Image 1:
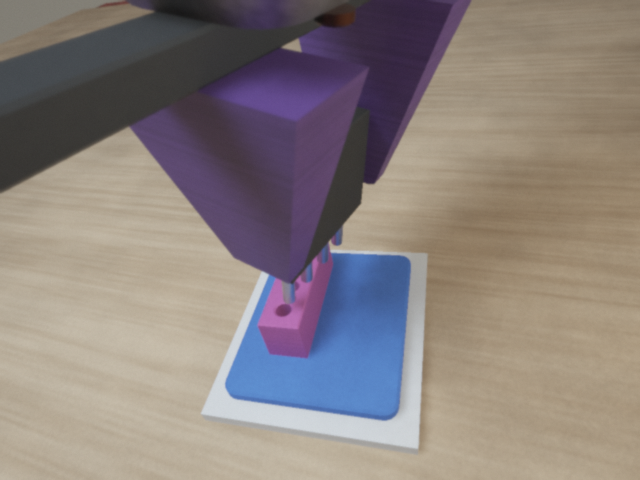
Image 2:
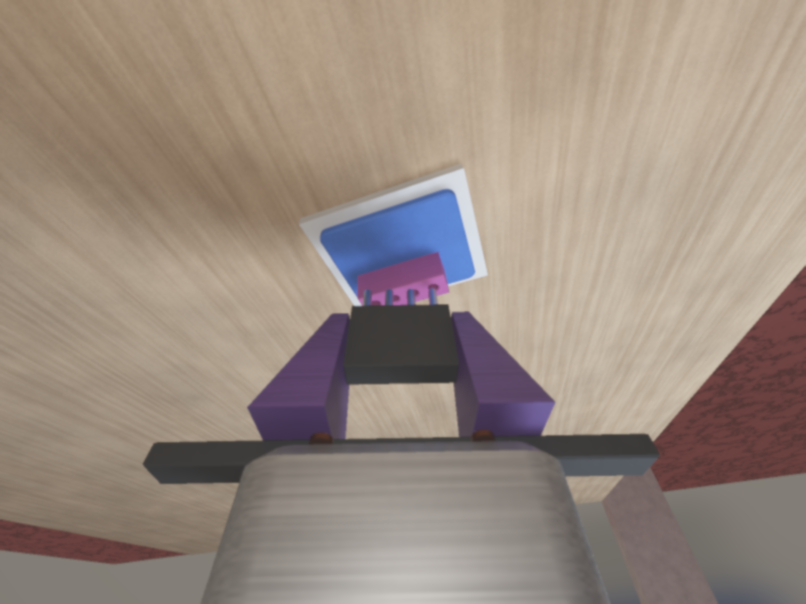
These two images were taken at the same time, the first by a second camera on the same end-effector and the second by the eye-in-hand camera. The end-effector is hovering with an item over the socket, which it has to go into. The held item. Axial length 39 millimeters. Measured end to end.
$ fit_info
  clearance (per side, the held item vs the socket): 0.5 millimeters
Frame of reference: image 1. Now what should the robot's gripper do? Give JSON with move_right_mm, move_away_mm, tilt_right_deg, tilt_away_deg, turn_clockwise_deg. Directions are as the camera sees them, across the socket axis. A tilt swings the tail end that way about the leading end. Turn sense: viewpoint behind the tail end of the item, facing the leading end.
{"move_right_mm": -5.5, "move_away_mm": 2.9, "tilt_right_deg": -9, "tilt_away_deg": 4, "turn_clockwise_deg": -18}

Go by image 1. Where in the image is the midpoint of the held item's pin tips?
[314, 268]

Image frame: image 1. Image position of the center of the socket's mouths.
[295, 274]

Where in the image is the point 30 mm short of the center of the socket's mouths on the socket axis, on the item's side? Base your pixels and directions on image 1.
[269, 184]

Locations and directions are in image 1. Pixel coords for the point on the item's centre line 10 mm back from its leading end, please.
[314, 241]

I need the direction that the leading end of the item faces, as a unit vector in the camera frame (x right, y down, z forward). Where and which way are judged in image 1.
[0.00, 0.73, 0.68]

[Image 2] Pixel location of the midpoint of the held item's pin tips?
[400, 292]

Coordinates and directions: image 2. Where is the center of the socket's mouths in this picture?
[403, 296]

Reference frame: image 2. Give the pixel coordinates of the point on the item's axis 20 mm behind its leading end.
[400, 329]

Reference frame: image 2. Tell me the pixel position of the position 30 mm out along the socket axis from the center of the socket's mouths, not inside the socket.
[410, 361]

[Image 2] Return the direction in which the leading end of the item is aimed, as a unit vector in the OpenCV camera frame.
[-0.02, -0.64, 0.77]

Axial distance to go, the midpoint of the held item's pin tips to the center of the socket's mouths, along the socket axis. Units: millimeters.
3.1 mm

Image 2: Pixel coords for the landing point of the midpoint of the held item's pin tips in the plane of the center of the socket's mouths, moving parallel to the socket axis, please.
[399, 286]

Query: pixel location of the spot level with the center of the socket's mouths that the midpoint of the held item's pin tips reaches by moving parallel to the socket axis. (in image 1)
[316, 276]
